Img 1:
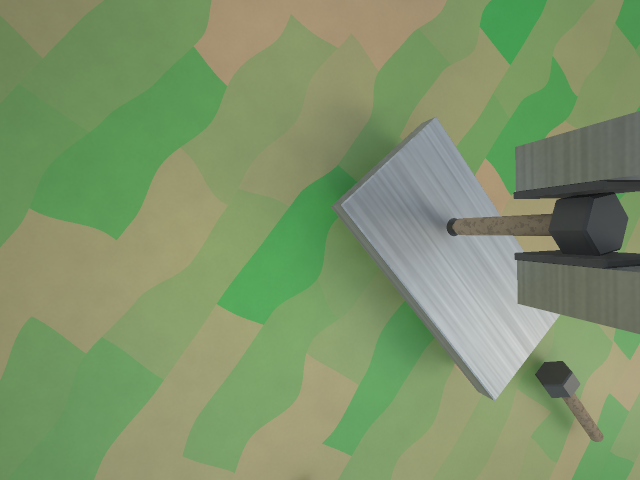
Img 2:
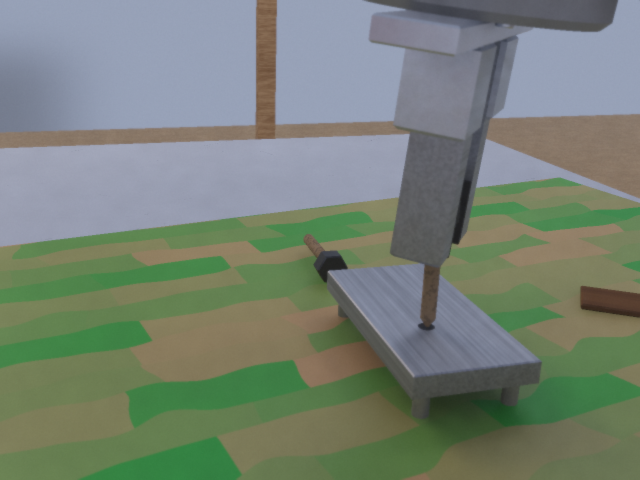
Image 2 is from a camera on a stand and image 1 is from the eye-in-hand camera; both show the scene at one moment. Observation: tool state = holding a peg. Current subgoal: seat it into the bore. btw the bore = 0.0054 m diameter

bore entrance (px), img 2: (426, 326)
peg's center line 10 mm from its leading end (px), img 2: (429, 296)
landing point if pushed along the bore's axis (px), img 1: (453, 226)
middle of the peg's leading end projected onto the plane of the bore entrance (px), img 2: (427, 326)
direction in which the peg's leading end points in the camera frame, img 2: [-0.03, 0.94, 0.33]
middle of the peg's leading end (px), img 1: (453, 226)
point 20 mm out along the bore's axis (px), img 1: (511, 226)
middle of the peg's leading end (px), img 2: (427, 326)
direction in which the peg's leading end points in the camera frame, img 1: [-0.34, -0.02, 0.94]
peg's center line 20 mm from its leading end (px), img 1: (510, 225)

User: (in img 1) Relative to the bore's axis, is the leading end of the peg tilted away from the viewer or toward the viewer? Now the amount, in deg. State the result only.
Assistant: 0°
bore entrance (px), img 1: (454, 227)

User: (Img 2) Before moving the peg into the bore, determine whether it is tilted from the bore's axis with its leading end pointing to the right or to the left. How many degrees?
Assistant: 0°
